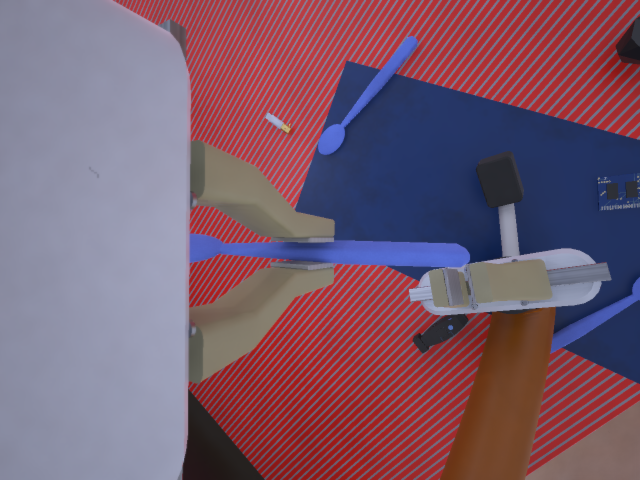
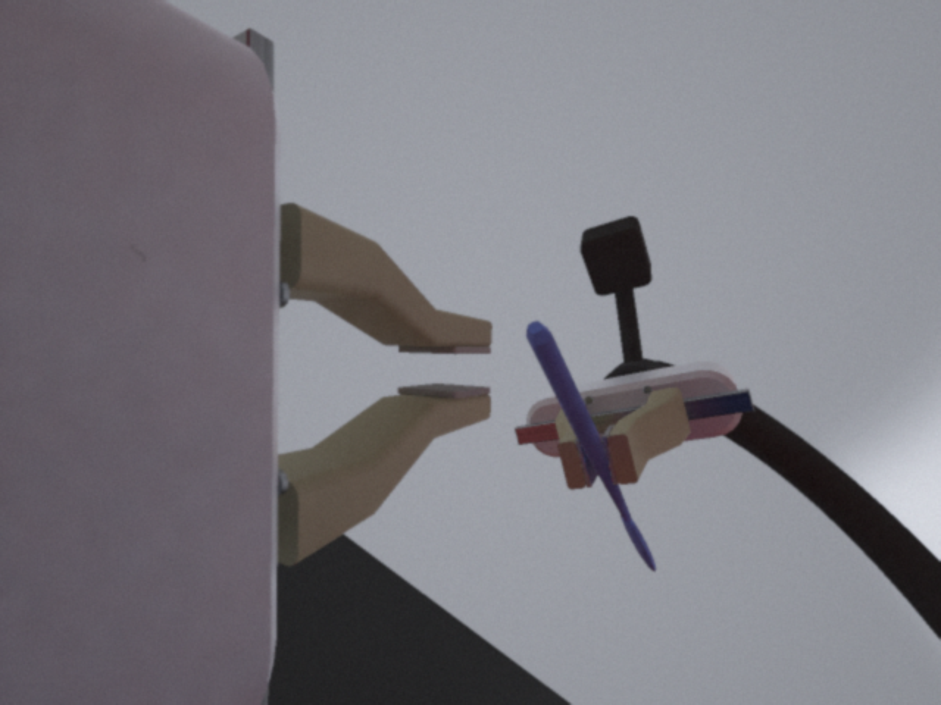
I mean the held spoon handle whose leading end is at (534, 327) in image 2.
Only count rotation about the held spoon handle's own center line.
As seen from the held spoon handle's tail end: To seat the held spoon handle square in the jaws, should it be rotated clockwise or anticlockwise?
Anticlockwise

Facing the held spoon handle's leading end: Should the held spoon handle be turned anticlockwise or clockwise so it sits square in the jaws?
Clockwise

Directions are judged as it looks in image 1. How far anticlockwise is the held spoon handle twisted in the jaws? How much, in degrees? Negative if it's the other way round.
-27.1
